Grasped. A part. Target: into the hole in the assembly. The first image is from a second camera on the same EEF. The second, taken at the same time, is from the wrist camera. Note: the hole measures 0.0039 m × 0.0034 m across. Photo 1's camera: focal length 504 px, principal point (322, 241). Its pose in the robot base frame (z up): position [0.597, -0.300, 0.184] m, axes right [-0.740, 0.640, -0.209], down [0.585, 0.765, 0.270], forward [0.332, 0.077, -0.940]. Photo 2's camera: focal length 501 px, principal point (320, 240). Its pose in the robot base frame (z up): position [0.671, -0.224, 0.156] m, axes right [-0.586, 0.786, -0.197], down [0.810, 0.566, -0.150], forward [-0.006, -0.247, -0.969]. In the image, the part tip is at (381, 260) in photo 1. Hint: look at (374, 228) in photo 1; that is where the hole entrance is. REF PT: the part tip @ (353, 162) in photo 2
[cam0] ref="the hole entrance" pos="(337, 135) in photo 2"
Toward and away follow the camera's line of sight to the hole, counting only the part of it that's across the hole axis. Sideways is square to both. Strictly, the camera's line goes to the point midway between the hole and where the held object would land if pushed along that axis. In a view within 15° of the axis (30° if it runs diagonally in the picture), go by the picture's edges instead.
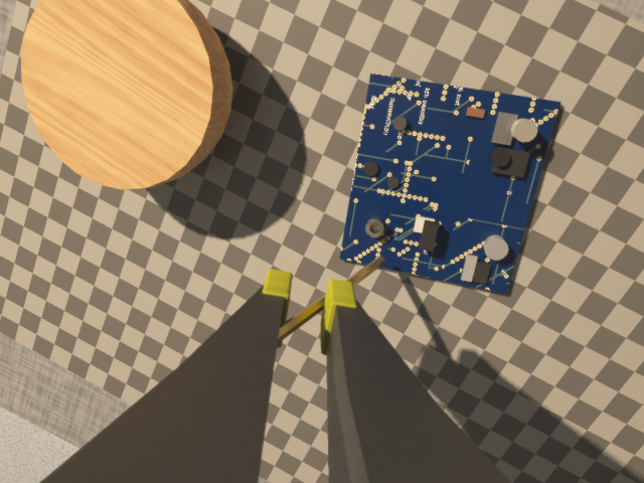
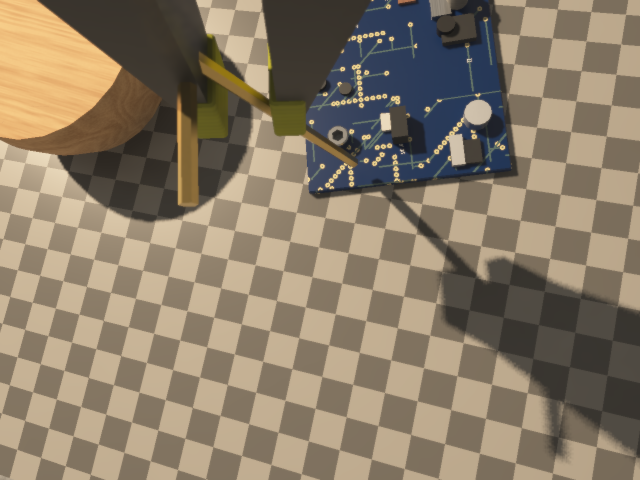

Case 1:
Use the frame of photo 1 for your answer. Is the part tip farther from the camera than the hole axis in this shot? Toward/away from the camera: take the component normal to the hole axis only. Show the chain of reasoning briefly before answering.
Photo 1: leading end at (381, 260), hole at (374, 228)
Photo 2: leading end at (353, 162), hole at (337, 135)
Let g be the gap along the axis, d the offset away from photo 1's camera, and s the offset to the right in photo 1
s ≈ 6.3 mm
In photo 1 it looks 9.4 mm out along the axis: 0.27 g + 0.96 d - 0.06 s = 9.4
In photo 2 it looks -9.5 mm out along the axis: 0.38 g - 0.81 d - 0.44 s = -9.5
Solving: g = 2.5 mm, d = 9.5 mm
Answer: yes
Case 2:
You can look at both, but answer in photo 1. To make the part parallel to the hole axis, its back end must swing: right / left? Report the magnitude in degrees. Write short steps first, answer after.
Leading end at (381, 260)
50 mm back along its center line: (317, 306)
If it were straight, that would be at (363, 317)
The difference has a component of 46.6 px left
At about 3.71 px/mm, that's 46.6 / 3.71 = 12.6 mm
Its back end leans asin(12.6 / 50) = 15° that way, so its leading end points right
Answer: right, 15°
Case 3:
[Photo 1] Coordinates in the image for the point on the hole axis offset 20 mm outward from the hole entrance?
(367, 244)
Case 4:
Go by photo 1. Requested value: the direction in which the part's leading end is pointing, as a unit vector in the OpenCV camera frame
[0.45, -0.22, 0.87]
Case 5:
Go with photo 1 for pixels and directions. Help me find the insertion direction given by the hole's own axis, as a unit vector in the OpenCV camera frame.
[0.21, -0.27, 0.94]
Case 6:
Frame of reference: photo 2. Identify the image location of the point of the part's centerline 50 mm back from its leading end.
(265, 105)
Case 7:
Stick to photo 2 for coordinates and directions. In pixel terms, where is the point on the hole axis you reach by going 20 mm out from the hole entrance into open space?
(325, 109)
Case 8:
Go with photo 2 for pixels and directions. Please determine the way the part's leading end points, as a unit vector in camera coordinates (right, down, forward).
[0.44, 0.11, 0.89]
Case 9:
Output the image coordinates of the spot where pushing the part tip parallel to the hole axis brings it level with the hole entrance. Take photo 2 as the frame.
(354, 165)
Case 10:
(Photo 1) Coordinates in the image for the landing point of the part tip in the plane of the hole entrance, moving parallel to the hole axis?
(382, 258)
